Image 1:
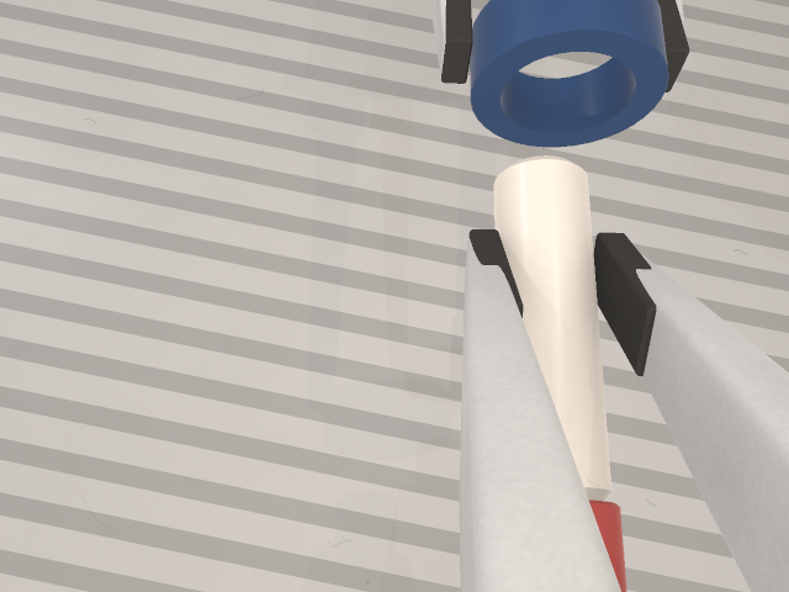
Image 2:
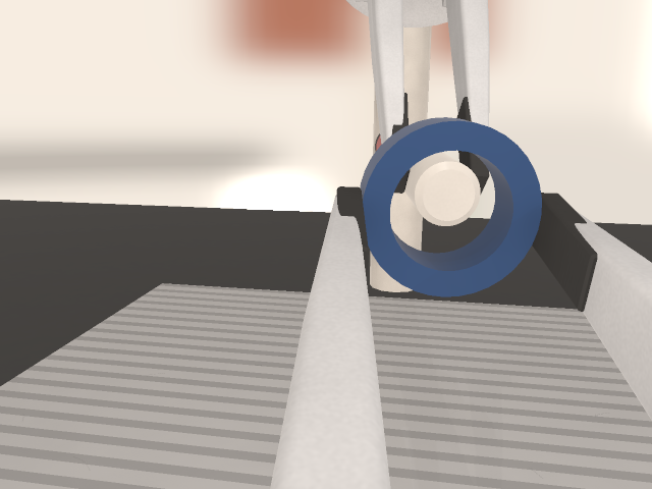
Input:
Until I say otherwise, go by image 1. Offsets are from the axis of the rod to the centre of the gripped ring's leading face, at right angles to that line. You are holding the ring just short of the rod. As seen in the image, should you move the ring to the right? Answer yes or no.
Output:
No
